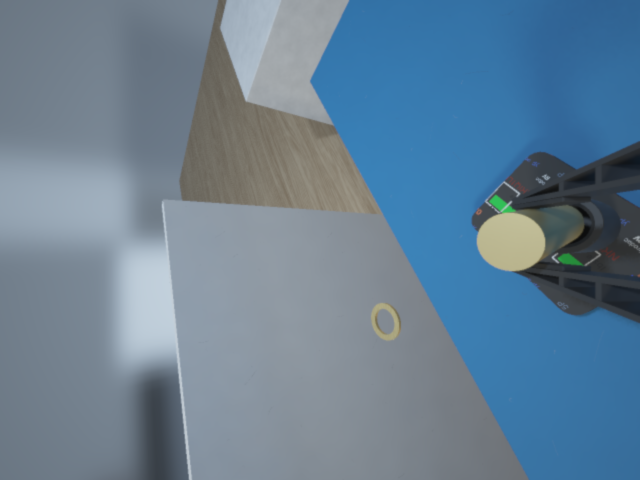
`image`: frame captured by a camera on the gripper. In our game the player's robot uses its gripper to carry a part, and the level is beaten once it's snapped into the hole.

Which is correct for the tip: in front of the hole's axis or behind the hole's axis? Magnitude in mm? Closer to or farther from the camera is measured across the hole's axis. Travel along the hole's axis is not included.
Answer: 0.1 mm behind
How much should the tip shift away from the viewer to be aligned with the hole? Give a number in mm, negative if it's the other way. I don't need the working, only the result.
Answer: -0.1
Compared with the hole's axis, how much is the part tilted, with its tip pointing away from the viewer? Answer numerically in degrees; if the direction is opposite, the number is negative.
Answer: +7
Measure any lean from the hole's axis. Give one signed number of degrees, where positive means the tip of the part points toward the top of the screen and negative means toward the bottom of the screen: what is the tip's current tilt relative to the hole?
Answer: 6
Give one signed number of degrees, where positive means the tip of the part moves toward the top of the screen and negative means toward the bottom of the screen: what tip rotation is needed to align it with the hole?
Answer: -6
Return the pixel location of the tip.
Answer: (557, 224)
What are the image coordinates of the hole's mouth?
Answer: (563, 224)
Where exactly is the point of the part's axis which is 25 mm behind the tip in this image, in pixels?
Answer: (547, 227)
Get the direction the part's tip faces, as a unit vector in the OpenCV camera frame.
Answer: [0.76, -0.12, 0.63]
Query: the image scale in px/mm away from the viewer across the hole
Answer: 2.0
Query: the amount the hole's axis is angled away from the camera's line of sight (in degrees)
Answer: 16
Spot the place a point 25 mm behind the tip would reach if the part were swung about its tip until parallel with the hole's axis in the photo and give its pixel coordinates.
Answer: (541, 222)
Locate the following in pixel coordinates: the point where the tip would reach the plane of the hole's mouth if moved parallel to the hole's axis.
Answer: (562, 224)
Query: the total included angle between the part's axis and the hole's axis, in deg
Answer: 9
